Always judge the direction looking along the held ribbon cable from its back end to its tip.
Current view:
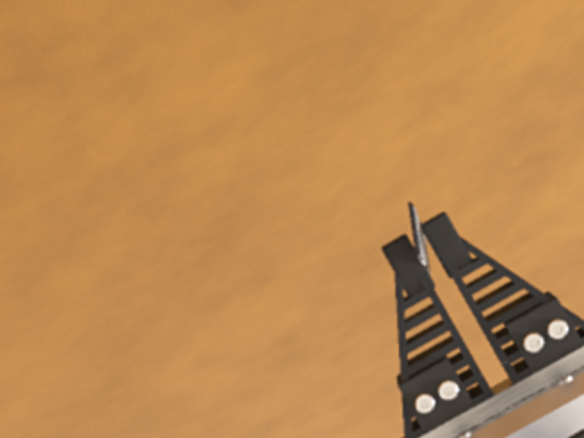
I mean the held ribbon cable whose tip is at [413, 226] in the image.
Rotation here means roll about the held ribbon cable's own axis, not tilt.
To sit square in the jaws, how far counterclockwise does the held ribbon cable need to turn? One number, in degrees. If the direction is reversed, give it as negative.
-20.3
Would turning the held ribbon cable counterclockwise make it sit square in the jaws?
No
